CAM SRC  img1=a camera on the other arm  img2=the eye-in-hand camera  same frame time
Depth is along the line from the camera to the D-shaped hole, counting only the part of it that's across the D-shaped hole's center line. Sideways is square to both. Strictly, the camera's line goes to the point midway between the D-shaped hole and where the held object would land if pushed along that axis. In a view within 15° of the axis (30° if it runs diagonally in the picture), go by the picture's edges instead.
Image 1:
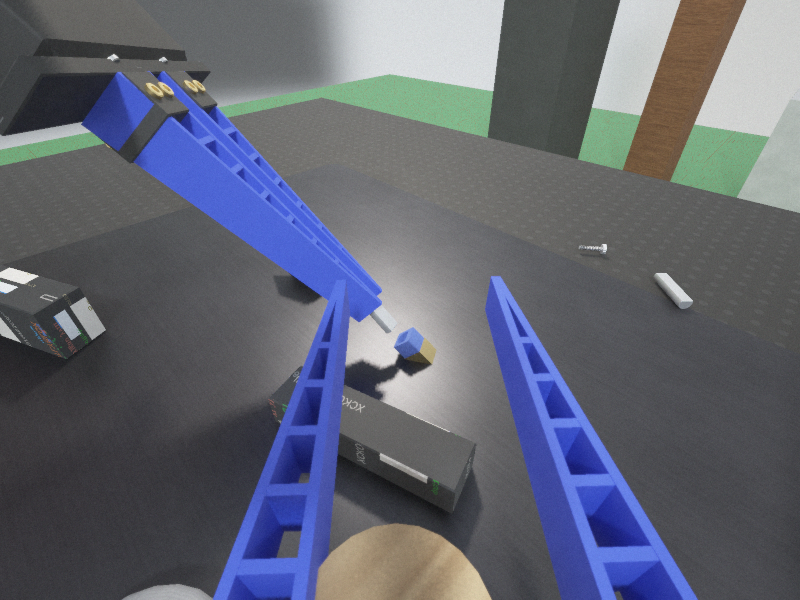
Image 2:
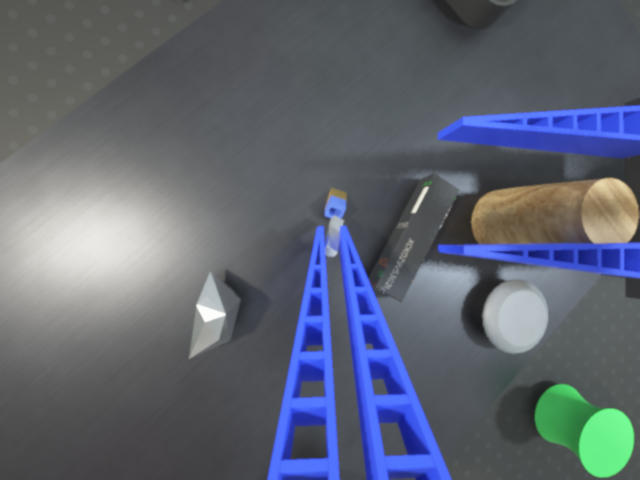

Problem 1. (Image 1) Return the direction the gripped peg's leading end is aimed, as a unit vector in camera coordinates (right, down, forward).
[0.64, 0.74, 0.22]

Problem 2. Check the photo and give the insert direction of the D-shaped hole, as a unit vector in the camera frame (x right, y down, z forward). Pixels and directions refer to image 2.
[0.07, -0.65, 0.76]

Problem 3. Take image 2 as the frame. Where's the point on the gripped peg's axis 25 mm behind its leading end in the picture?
(331, 246)

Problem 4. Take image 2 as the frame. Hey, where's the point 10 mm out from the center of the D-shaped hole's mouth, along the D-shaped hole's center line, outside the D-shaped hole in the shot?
(334, 221)

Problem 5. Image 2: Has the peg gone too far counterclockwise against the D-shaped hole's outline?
No

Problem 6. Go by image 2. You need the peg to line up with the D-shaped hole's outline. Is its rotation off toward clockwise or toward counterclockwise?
It's off toward clockwise.

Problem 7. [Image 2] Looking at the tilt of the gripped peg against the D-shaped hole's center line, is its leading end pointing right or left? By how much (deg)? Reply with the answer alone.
Right, 6°

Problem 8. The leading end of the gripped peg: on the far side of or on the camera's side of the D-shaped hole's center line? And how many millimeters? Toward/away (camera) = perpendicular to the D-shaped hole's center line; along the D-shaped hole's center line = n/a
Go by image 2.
Far side, 0.4 mm

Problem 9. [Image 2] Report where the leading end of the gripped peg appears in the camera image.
(337, 220)

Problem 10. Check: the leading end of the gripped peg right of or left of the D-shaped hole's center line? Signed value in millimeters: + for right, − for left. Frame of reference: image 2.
1.4

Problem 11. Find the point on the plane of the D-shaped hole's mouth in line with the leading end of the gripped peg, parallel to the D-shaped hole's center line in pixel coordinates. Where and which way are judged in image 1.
(402, 339)

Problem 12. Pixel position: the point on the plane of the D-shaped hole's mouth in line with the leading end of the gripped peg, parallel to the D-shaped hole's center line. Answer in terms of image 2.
(337, 212)

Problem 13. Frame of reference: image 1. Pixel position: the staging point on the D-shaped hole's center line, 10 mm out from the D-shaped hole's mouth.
(390, 324)

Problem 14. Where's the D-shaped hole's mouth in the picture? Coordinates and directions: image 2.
(335, 211)

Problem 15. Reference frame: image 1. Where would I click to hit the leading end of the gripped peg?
(392, 328)

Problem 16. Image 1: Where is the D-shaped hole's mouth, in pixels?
(403, 337)

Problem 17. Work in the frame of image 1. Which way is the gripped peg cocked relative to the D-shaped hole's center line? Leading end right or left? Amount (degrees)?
Left, 3°

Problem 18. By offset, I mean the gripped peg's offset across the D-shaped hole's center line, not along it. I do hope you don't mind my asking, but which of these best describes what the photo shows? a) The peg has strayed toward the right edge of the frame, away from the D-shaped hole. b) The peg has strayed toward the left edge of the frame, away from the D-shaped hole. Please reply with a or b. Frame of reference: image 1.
b

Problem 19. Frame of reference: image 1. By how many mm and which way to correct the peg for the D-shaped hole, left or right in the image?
0.9 mm right
